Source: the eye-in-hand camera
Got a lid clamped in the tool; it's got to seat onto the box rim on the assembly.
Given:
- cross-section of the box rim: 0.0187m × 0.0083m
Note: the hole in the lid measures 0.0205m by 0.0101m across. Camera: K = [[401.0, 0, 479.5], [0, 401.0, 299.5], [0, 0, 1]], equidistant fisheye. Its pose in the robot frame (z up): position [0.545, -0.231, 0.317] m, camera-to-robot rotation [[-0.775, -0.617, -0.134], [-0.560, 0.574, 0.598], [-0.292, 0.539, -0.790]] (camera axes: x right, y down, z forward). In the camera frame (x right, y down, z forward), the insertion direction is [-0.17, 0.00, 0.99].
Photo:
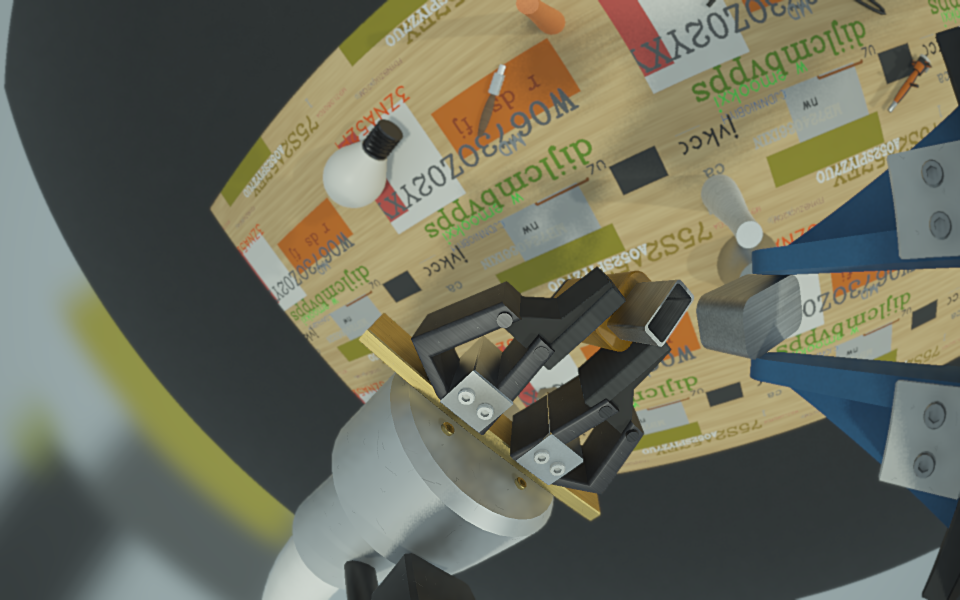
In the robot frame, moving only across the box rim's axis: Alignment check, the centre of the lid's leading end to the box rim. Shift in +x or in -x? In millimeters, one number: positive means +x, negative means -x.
4.1
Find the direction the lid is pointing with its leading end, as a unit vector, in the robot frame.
[0.08, 0.68, -0.73]
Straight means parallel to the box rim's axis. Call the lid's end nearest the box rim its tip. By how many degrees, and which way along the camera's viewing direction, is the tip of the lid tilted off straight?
4° toward the camera
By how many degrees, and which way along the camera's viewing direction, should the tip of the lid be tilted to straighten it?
4° away from the camera
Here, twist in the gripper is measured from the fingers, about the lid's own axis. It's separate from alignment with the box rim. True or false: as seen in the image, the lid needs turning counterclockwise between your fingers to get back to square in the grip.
False
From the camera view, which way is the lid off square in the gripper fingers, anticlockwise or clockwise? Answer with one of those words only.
anticlockwise
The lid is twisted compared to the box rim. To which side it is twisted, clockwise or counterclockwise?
Clockwise
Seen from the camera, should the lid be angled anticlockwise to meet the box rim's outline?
Yes
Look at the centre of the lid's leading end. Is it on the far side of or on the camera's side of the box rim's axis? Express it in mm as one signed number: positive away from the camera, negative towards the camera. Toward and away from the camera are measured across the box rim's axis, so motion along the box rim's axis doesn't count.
5.9
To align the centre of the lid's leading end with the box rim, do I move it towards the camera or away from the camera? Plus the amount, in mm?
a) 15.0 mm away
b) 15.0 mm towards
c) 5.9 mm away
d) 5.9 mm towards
d
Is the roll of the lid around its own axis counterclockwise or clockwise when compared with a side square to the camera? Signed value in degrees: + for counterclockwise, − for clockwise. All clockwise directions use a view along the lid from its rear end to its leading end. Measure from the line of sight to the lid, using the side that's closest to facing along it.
22
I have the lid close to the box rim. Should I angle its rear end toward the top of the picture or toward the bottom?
Top
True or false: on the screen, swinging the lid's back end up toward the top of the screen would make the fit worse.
False
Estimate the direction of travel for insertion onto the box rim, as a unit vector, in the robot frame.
[0.00, 0.69, -0.73]
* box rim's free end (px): (670, 312)
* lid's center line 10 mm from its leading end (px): (760, 313)
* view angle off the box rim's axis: 37°
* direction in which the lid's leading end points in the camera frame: [-0.23, -0.06, 0.97]
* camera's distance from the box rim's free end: 11.4 cm
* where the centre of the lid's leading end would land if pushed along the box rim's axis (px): (686, 309)
